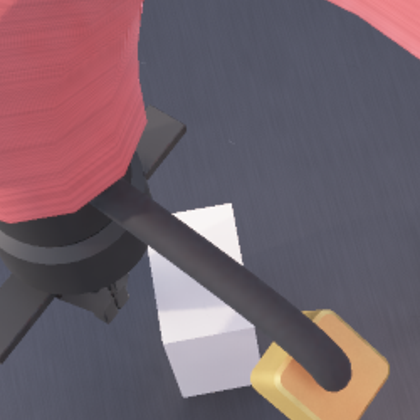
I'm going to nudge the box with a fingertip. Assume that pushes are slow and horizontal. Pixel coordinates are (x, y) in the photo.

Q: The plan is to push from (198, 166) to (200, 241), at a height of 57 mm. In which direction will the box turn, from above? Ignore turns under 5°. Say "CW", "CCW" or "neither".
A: neither
